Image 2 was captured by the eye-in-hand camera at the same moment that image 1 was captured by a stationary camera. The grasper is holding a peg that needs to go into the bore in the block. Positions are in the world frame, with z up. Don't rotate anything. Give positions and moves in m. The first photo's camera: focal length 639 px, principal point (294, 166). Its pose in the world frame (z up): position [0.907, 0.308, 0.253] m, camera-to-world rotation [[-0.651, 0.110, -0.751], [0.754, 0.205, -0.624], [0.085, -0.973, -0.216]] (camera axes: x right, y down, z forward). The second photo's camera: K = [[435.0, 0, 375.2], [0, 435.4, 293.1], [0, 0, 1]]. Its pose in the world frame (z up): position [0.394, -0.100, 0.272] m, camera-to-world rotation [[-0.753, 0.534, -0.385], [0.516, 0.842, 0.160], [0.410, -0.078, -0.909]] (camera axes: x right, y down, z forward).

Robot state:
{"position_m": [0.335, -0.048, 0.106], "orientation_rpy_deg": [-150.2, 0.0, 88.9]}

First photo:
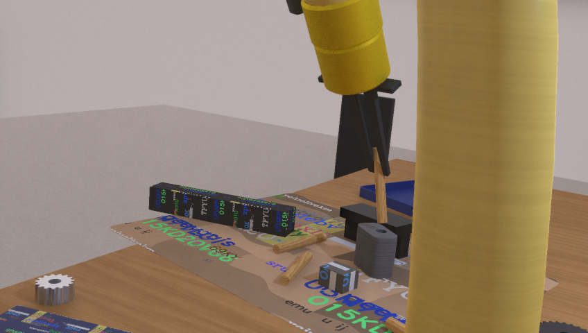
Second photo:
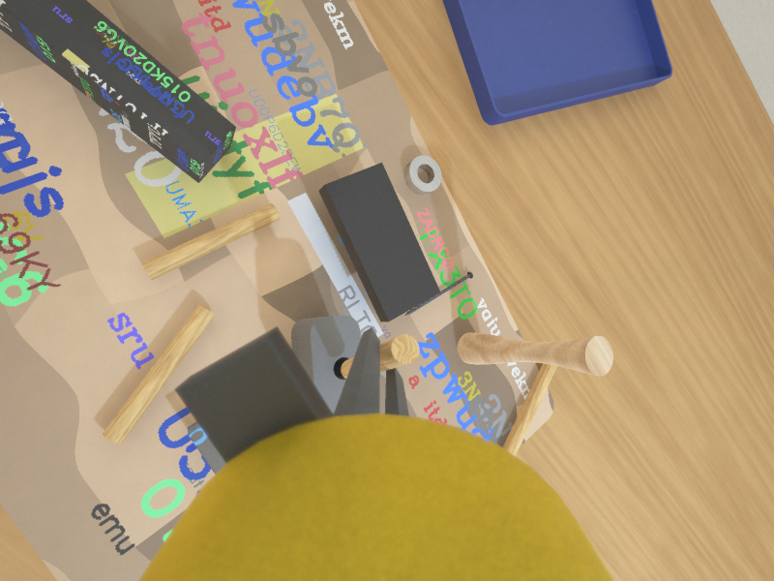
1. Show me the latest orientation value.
[-150.2, 0.0, 88.9]
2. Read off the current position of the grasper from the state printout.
[0.335, -0.048, 0.106]
